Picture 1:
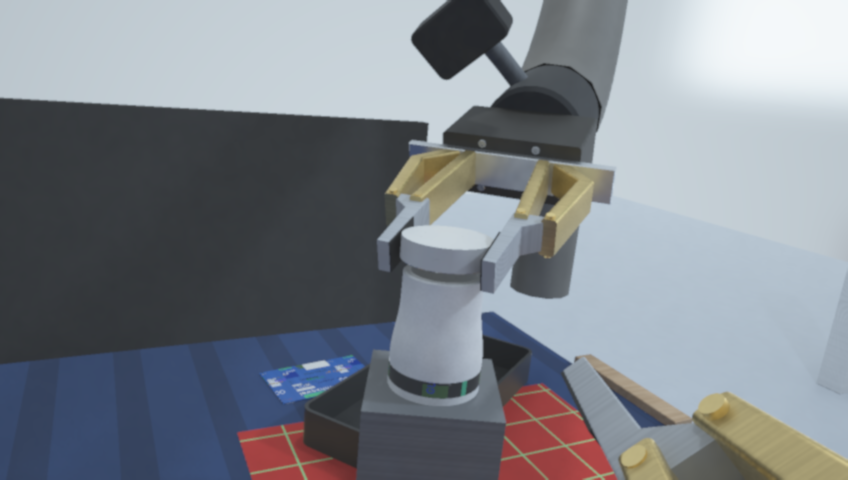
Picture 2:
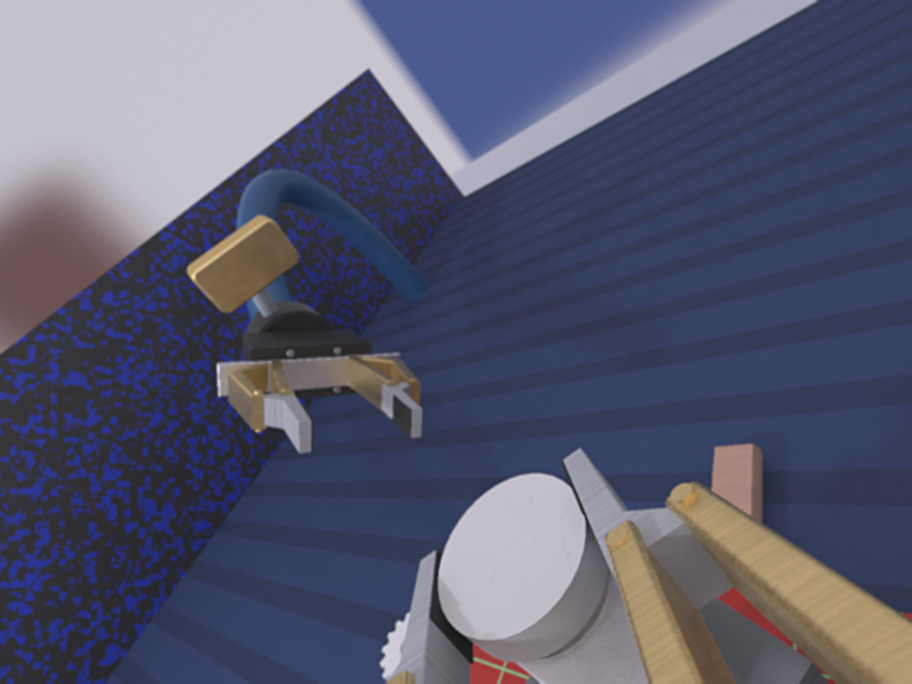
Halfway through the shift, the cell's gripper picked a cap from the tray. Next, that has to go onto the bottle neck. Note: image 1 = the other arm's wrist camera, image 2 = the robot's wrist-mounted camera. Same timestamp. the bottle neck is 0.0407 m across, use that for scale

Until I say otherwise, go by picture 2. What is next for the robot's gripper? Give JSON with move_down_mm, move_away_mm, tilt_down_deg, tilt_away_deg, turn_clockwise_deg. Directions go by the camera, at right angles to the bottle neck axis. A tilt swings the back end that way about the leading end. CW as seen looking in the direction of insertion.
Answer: {"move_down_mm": -0.1, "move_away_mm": 0.0, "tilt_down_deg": 0, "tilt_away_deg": 0, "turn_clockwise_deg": 0}
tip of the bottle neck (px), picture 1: (444, 271)
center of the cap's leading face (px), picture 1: (445, 260)
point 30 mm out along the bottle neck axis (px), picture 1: (450, 212)
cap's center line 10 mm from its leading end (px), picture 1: (447, 240)
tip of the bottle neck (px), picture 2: (544, 582)
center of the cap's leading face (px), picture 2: (531, 571)
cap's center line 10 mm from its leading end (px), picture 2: (511, 551)
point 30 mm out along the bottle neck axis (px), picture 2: (479, 521)
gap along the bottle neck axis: 6.0 mm
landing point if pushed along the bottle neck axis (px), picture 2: (544, 582)
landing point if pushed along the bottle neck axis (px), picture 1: (444, 271)
